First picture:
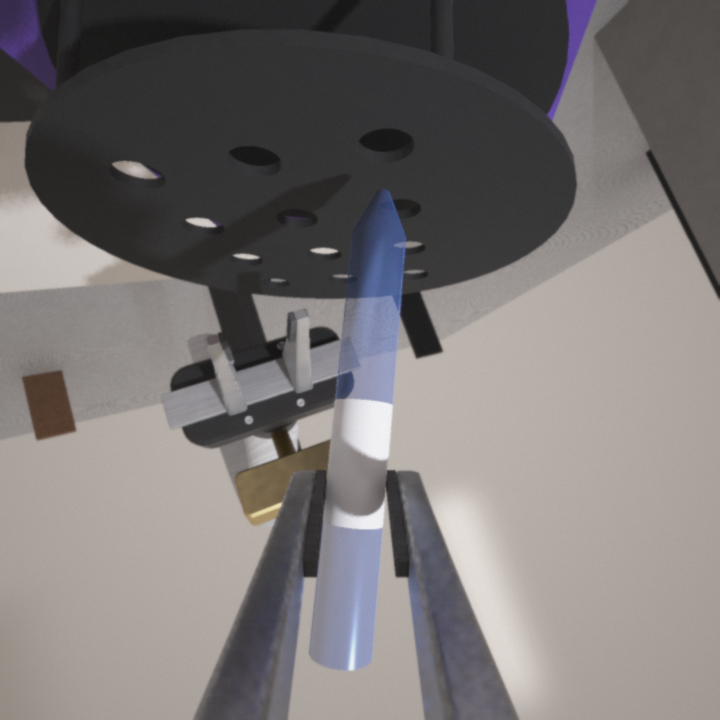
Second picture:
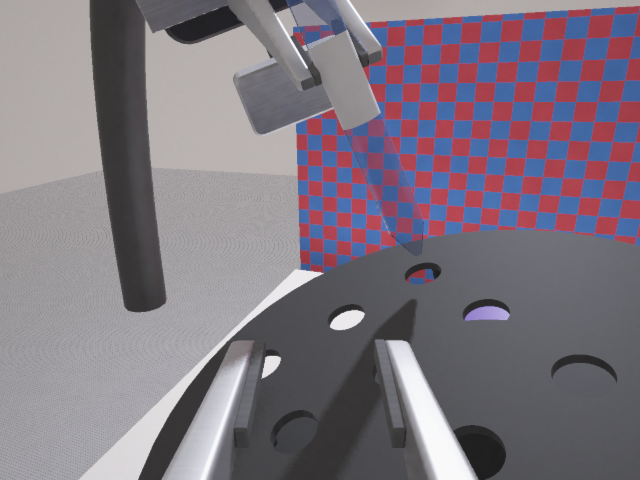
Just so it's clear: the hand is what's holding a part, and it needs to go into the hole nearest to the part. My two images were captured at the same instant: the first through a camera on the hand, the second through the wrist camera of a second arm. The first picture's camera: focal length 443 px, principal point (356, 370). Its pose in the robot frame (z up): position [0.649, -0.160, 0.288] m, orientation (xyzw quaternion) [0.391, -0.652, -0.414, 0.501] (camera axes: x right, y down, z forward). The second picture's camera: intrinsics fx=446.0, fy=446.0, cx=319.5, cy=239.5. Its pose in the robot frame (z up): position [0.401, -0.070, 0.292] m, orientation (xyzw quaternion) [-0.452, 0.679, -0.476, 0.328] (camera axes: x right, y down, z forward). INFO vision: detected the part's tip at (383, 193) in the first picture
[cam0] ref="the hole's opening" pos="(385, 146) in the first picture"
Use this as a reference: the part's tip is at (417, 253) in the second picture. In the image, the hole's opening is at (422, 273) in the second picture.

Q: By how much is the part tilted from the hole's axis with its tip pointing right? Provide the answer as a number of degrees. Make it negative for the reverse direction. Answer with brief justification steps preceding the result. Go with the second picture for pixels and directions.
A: Tip at (417, 253)
50 mm back along its center line: (368, 136)
If it were straight, that would be at (384, 132)
The difference has a component of 16.5 px left
At about 2.94 px/mm, that's 16.5 / 2.94 = 5.6 mm
Its rear end leans asin(5.6 / 50) = 6° that way, so its tip points right
=> 6
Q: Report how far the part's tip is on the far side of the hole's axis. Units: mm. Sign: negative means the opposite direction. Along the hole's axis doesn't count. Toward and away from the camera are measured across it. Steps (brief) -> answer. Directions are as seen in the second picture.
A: The second picture: tip at (417, 253), hole at (422, 273)
The first picture: tip at (383, 193), hole at (385, 146)
Let g be the gap along the axis, d the offset away from the second picture's camera, and s the offset to the right in the second picture
s ≈ 0.2 mm
In the second picture it looks 7.8 mm out along the axis: 0.83 g + 0.55 d = 7.8
In the first picture it looks 10.9 mm out along the axis: 0.85 g - 0.5 d + 0.18 s = 10.9
Solving: g = 11.2 mm, d = -2.7 mm
=> -2.7
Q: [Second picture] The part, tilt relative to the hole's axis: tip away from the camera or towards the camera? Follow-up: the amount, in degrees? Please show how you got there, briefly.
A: Tip at (417, 253)
50 mm back along its center line: (368, 136)
If it were straight, that would be at (384, 132)
The difference has a component of 1.9 px away from the camera
At about 0.78 px/mm, that's 1.9 / 0.78 = 2.4 mm
Its rear end leans asin(2.4 / 50) = 3° that way, so its tip points towards the camera
=> towards, 3 degrees
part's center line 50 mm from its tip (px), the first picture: (365, 378)
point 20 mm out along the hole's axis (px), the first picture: (386, 220)
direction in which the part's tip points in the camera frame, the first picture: [0.09, -0.98, 0.17]
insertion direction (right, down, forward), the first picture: [0.00, -1.00, 0.10]
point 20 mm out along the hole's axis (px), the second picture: (411, 231)
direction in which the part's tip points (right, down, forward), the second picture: [0.43, 0.83, 0.36]
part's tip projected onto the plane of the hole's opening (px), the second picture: (424, 276)
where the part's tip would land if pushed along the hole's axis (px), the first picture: (382, 152)
